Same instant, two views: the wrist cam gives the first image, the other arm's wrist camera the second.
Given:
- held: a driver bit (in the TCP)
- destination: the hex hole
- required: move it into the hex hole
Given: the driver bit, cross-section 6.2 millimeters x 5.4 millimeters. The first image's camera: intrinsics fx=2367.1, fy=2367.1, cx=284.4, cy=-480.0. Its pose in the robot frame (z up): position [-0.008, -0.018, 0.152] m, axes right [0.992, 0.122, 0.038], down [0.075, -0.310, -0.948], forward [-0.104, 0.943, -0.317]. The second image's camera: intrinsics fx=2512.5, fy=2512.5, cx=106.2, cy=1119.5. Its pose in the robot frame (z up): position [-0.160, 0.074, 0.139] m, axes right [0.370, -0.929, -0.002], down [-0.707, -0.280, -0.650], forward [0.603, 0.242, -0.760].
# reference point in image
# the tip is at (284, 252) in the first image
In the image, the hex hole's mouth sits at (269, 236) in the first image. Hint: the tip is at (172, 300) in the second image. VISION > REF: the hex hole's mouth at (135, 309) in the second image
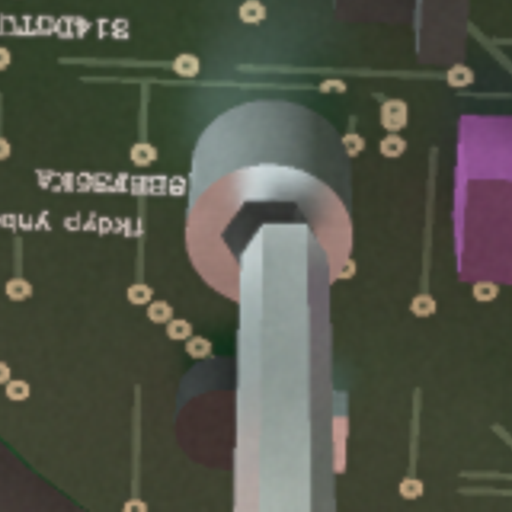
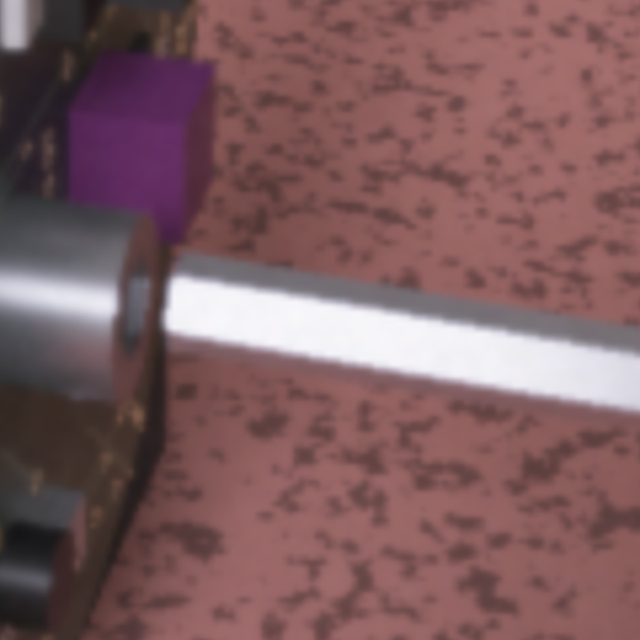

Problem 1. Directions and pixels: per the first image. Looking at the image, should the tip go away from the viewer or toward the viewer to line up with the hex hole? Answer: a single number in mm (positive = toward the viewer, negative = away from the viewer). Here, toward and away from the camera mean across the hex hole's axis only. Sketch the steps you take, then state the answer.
The first image: tip at (284, 252), hex hole at (269, 236)
The second image: tip at (172, 300), hex hole at (135, 309)
Let g be the gap along the axis, d the offset away from the first image's camera, and s the offset to the right in the first image
s ≈ 1.2 mm
In the first image it looks 1.1 mm out along the axis: 0.58 g + 0.82 d = 1.1
In the second image it looks 2.3 mm out along the axis: 0.98 g + 0.12 d + 0.18 s = 2.3
Solving: g = 2.1 mm, d = -0.2 mm
Answer: -0.2
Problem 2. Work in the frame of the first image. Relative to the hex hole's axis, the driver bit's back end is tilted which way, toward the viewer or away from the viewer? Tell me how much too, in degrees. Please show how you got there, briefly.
If it were straight, the driver bit would be seen about 36° from end-on
It's seen about 37° from end-on
Its back end leans 37 - 36 = 1° away from the viewer, so its tip points toward the viewer
Answer: 1° away
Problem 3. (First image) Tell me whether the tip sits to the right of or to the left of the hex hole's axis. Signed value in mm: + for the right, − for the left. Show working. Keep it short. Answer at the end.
Tip at (284, 252), hex hole at (269, 236)
Gap along the axis ≈ 2.2 mm
Pushed straight in, it lands at (285, 234)
Its miss has a component of 16.1 px to the right
Scale that way ≈ 13.87 px/mm
Offset = 16.1 / 13.87 = 1.2 mm
Answer: 1.2
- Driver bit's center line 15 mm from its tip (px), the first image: (284, 399)
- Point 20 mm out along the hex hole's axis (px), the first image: (262, 425)
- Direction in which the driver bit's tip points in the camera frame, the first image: [0.00, -0.35, 0.94]
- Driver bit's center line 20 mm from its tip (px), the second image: (475, 351)
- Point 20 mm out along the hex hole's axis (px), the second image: (437, 354)
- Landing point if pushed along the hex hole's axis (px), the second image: (139, 295)
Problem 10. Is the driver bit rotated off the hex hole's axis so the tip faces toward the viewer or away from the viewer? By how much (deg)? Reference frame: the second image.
2° toward
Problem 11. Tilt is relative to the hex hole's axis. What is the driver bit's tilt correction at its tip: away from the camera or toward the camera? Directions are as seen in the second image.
The tip needs 2° away from the camera.
